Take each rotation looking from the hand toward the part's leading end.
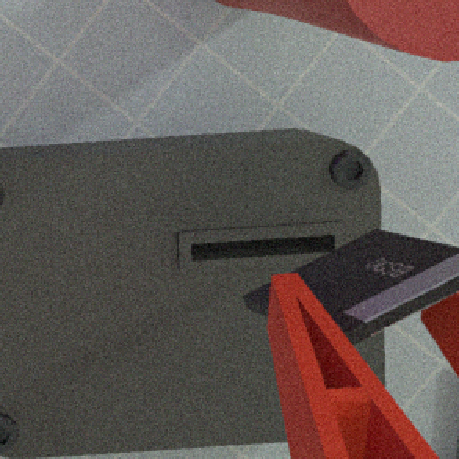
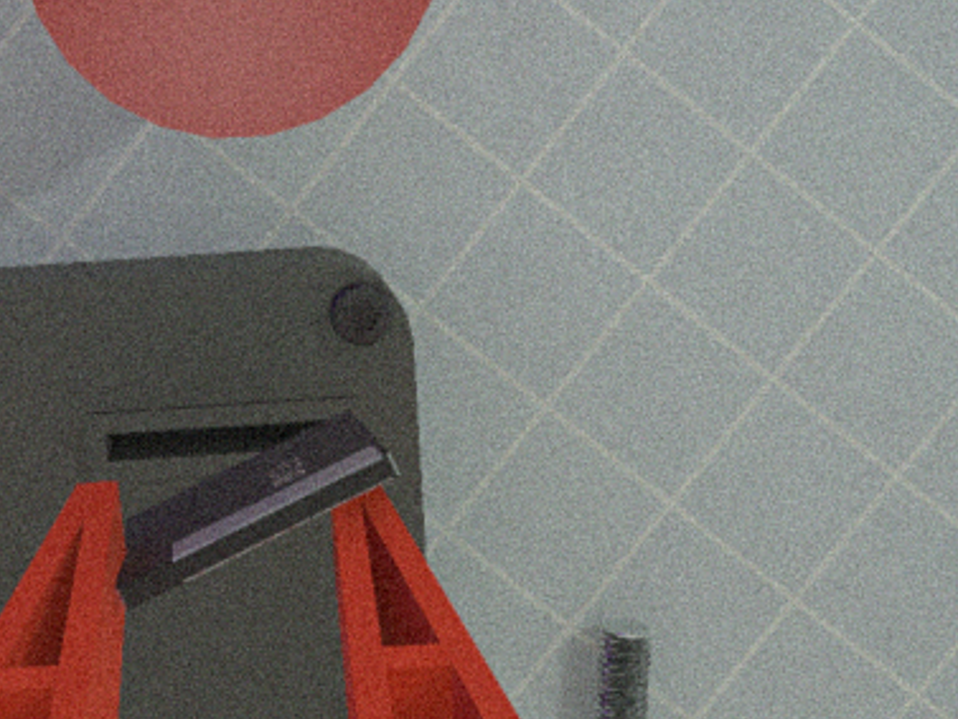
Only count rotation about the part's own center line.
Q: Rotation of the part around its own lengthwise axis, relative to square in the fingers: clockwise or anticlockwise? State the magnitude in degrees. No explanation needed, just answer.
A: 22° anticlockwise
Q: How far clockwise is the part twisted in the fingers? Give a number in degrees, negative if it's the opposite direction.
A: -22
